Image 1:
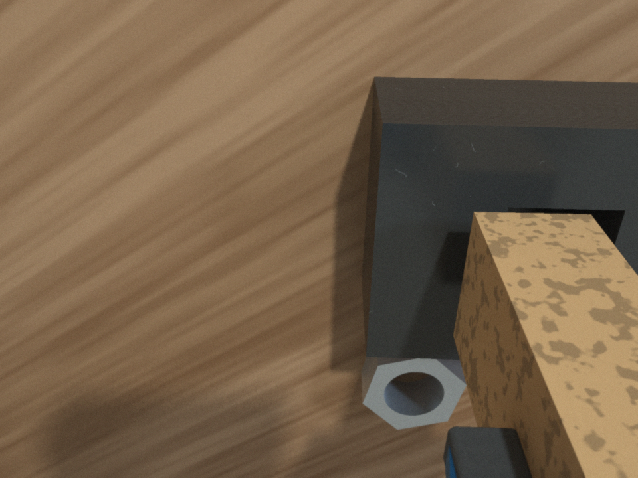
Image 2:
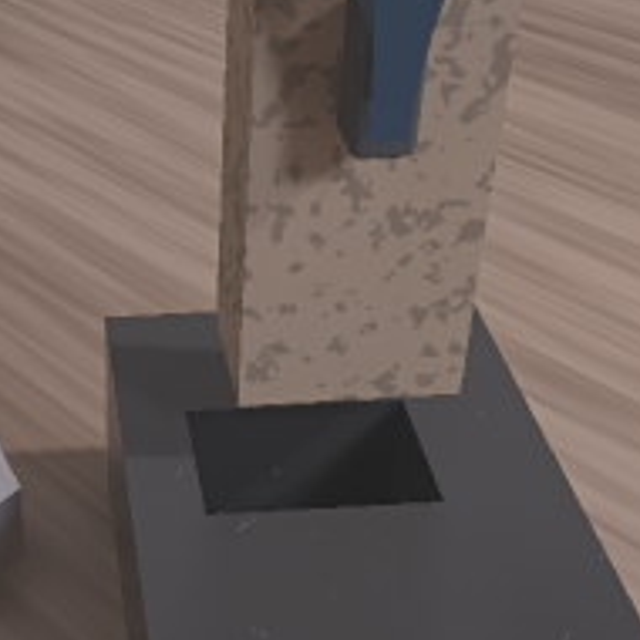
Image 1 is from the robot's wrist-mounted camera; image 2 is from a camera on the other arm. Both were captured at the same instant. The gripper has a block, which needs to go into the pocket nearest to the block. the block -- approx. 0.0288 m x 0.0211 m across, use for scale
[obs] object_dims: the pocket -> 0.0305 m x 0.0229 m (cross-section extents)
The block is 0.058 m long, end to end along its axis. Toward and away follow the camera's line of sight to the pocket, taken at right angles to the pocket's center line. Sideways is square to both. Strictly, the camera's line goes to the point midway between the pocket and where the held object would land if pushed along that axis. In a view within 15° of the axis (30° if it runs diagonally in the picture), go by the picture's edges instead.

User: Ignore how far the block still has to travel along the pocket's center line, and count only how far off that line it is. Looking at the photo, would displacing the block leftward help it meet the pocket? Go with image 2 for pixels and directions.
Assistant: Yes
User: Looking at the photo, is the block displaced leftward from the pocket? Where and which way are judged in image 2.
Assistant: No
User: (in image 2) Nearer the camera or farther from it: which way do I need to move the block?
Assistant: Nearer the camera.
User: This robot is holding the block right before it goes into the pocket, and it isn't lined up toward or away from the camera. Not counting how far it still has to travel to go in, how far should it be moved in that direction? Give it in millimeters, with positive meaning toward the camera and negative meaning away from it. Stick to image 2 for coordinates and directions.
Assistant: +10.8 mm
